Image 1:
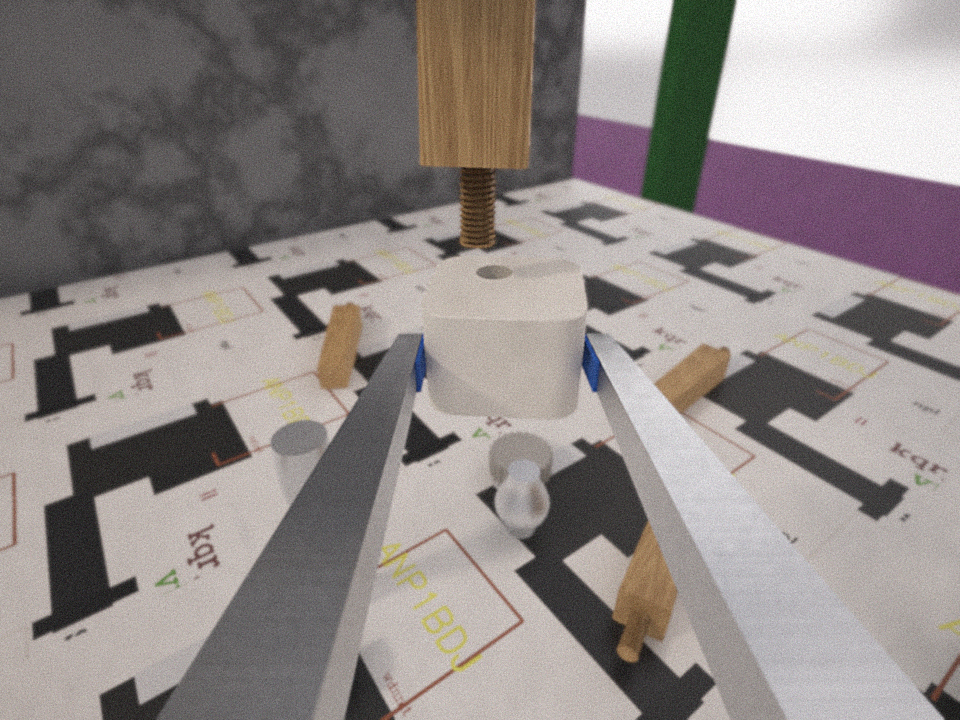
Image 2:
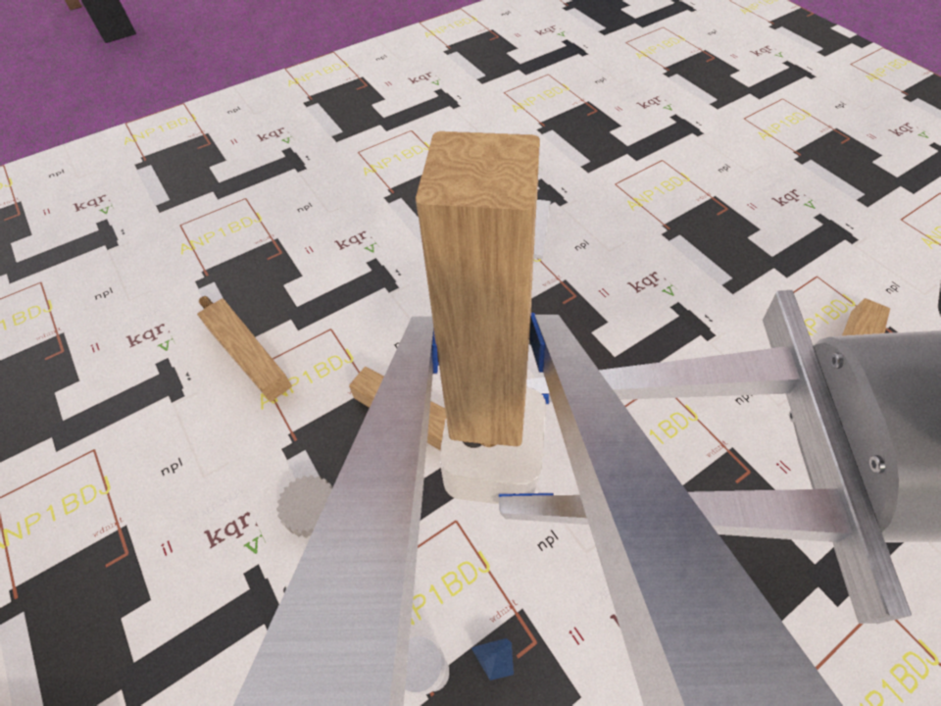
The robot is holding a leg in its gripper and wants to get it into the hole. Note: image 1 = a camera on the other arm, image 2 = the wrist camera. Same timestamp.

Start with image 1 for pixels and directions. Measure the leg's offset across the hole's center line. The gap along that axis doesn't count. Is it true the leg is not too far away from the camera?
Yes
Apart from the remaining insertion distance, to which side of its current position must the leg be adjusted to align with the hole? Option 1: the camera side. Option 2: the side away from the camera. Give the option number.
2
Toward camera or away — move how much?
5.1 mm away from the camera.
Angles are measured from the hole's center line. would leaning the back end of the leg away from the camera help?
no
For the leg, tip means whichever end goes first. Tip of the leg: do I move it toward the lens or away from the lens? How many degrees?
Away from the lens, 2°
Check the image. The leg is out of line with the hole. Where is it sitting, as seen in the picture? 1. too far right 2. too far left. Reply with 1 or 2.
2
